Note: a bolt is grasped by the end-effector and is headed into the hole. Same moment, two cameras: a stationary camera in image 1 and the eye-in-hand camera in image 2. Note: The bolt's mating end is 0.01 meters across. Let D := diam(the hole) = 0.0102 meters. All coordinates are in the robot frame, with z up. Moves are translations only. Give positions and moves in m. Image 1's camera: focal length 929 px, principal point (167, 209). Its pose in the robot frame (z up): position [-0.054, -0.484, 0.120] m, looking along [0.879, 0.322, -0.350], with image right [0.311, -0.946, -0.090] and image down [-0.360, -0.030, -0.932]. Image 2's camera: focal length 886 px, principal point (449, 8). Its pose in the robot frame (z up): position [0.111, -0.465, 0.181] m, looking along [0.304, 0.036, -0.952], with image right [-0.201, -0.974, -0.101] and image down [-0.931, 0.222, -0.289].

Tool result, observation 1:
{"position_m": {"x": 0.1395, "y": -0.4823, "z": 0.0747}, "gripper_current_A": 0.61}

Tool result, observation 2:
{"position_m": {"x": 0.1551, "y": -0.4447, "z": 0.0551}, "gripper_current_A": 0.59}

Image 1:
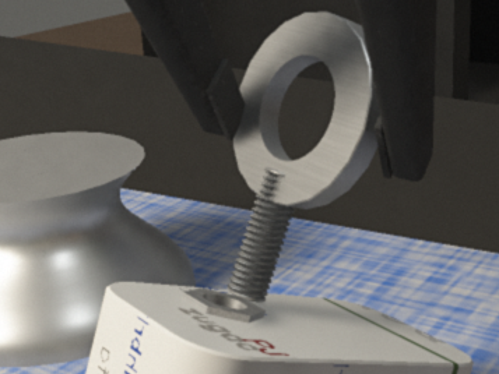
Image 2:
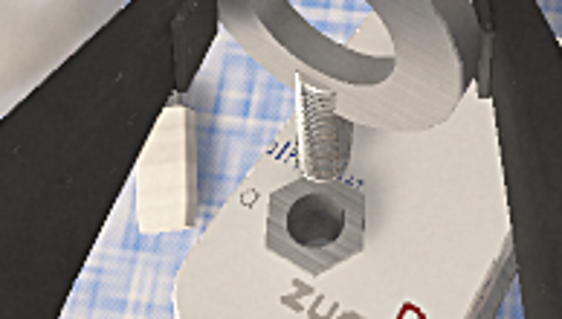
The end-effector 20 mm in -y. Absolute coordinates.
{"x": 0.1551, "y": -0.4647, "z": 0.0551}
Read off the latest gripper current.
0.59 A
